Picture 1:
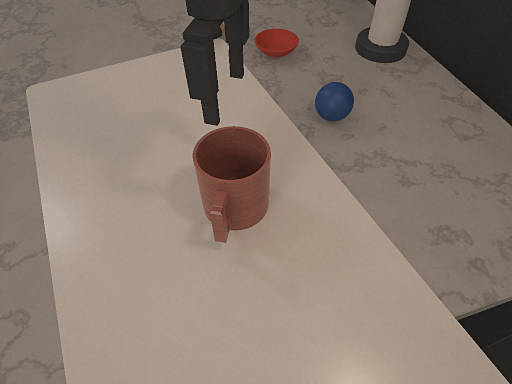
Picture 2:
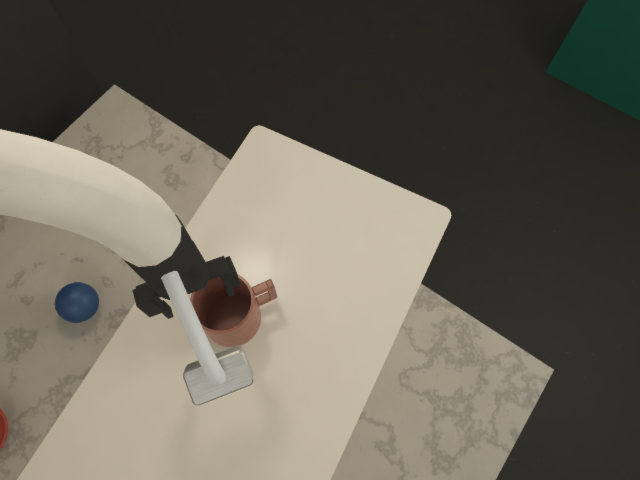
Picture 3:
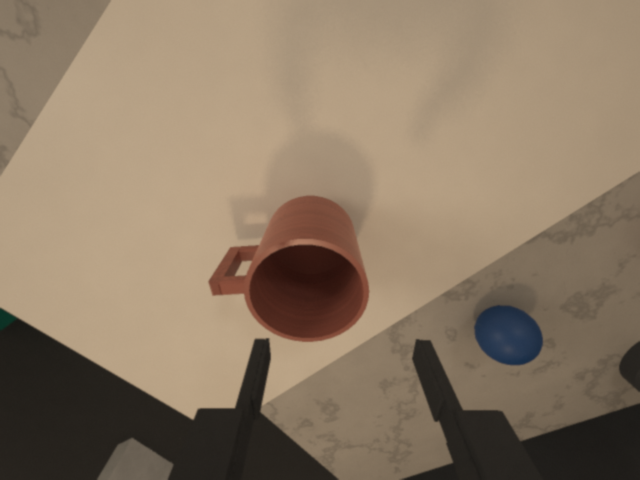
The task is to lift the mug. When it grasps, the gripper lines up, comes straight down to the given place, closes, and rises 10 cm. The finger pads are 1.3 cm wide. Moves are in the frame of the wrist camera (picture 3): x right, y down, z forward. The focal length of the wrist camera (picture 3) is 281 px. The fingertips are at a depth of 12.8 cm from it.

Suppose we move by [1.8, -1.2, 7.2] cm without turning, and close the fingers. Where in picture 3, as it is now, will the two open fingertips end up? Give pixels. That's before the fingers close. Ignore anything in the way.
[313, 291] and [404, 291]

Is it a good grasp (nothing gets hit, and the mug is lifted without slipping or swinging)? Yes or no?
Yes
